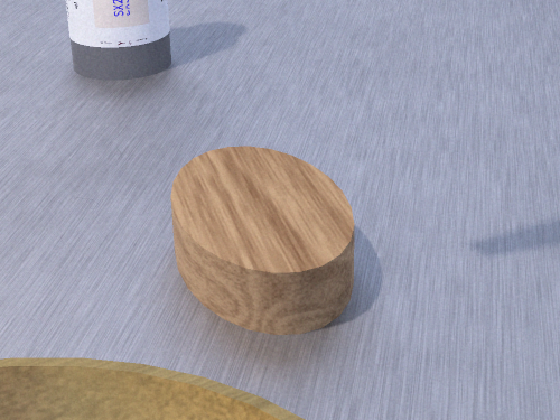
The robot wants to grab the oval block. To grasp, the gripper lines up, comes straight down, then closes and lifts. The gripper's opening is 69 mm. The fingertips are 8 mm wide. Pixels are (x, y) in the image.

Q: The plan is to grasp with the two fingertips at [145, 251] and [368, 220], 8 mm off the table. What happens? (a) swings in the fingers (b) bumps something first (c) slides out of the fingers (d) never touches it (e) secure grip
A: e
